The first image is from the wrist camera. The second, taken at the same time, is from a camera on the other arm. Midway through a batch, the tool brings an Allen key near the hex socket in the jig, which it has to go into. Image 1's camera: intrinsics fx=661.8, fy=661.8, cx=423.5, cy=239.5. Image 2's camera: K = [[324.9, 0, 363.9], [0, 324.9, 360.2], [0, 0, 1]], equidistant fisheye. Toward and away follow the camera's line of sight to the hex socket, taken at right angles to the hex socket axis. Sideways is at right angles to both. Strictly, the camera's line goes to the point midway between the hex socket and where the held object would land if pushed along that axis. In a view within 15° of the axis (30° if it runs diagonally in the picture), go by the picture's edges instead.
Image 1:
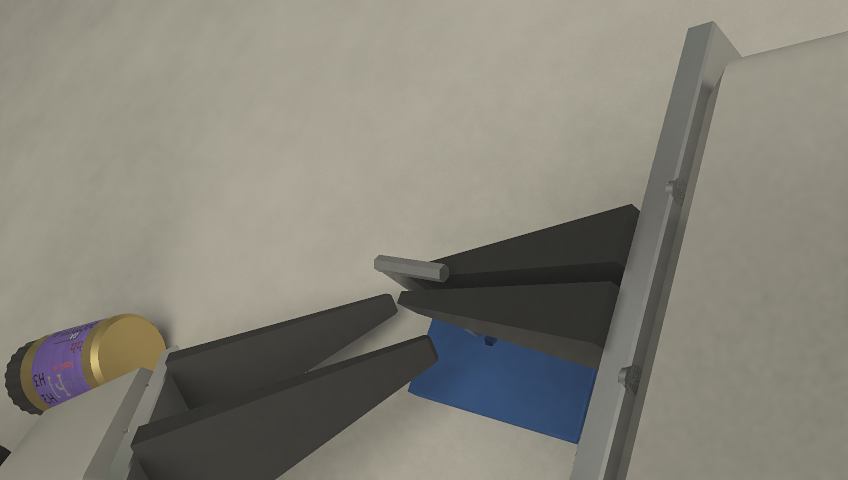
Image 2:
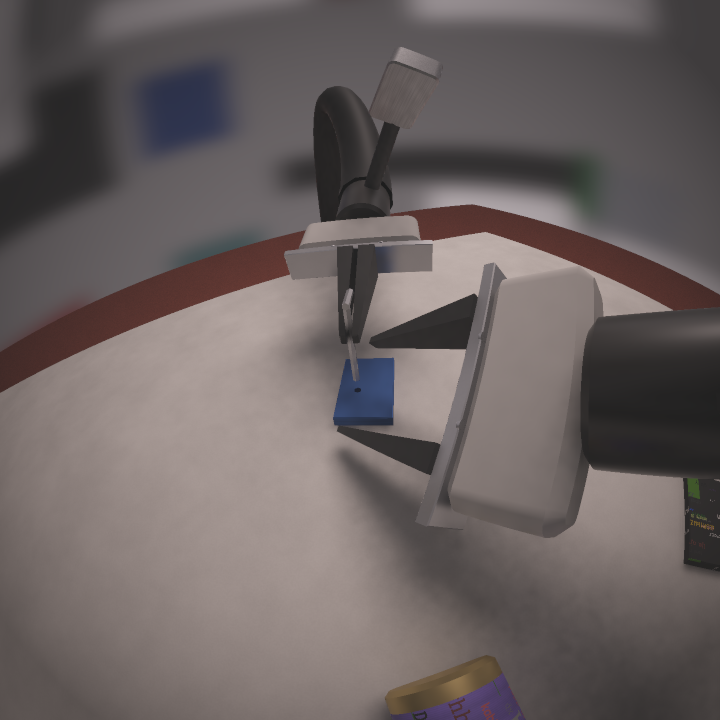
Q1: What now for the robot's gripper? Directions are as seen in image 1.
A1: It's lined up and straight, so slide it straight in.
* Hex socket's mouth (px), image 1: [490, 339]
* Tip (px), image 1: [478, 330]
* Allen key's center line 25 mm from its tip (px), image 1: [437, 301]
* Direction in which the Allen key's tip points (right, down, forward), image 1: [0.51, 0.43, 0.75]
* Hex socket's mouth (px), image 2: [357, 390]
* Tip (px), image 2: [356, 379]
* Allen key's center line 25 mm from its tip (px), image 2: [351, 345]
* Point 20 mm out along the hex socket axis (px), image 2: [354, 364]
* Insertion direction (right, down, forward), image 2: [0.09, 0.81, 0.58]
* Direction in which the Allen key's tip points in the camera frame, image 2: [0.10, 0.81, 0.58]
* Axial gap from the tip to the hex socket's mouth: 8.4 mm
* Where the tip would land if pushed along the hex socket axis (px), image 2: [357, 389]
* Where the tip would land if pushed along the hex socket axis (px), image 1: [491, 339]
